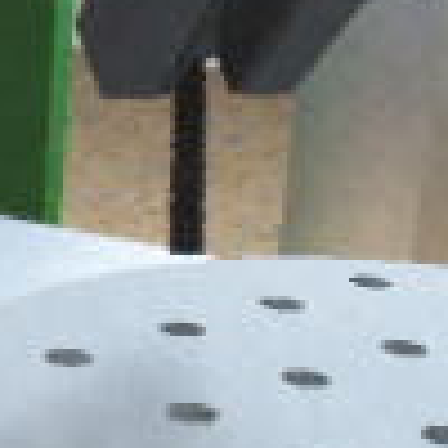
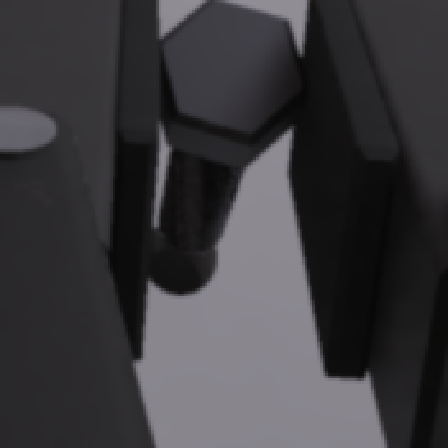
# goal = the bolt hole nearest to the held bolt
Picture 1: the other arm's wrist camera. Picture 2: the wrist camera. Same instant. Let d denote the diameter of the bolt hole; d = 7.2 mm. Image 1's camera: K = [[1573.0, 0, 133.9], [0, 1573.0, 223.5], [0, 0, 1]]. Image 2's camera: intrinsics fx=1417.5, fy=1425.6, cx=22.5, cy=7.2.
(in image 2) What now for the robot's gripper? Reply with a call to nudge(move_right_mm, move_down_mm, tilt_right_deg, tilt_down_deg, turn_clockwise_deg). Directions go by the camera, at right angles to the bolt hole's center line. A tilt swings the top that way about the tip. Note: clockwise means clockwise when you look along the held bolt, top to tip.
nudge(-0.3, 1.2, -1, 7, 0)
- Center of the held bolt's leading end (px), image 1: (186, 253)
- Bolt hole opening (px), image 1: (182, 329)
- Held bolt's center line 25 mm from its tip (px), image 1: (189, 89)
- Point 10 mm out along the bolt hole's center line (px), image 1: (187, 266)
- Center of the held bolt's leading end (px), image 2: (191, 222)
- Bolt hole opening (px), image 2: (179, 256)
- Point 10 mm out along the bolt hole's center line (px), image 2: (186, 240)
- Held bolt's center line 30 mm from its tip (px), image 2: (224, 94)
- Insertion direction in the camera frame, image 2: [0.05, 0.31, 0.95]
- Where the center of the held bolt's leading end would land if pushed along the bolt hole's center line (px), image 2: (182, 243)
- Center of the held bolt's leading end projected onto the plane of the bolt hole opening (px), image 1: (179, 326)
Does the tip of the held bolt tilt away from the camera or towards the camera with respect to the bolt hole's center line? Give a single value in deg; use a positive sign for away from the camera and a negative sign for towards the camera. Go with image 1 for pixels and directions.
-6
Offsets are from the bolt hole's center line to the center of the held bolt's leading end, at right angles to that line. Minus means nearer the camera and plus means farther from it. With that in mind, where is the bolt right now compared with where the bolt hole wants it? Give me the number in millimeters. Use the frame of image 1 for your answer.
+1 mm
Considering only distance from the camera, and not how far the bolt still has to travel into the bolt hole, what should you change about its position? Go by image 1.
Move it closer to the camera
